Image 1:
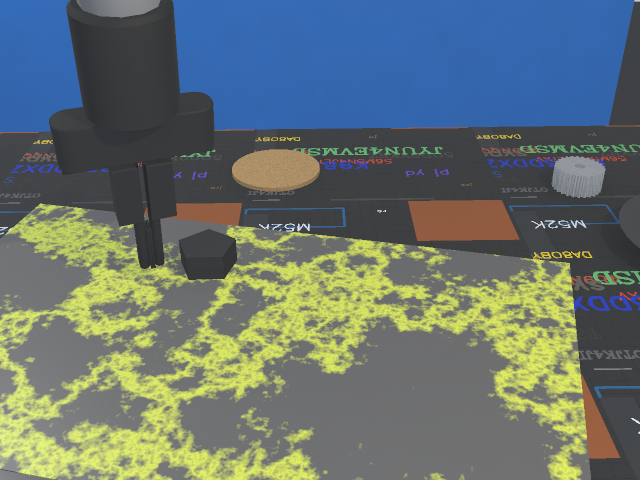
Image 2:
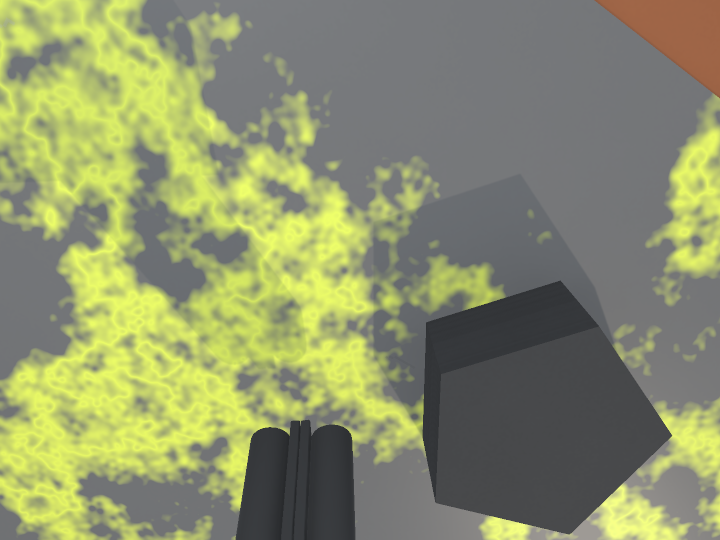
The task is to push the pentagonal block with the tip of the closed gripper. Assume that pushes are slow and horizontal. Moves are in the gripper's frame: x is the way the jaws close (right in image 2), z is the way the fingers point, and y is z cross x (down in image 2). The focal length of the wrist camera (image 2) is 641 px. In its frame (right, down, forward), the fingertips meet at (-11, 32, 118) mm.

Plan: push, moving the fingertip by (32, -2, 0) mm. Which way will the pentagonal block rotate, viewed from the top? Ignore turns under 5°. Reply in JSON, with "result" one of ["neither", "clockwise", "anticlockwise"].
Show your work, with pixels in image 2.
The push goes from (303, 444) to (474, 429).
In image 2, it goes mostly right.
The center of mass is at (528, 407). Projected to the push's height, it's at (535, 422).
The push's line passes through the center of mass.
Pushing right, through the center of mass, slides it with almost no turn.
Answer: {"result": "neither"}

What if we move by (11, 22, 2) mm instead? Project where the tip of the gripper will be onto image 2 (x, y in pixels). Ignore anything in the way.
(364, 514)

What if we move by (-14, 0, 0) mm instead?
(228, 448)

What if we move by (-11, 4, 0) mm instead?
(244, 462)
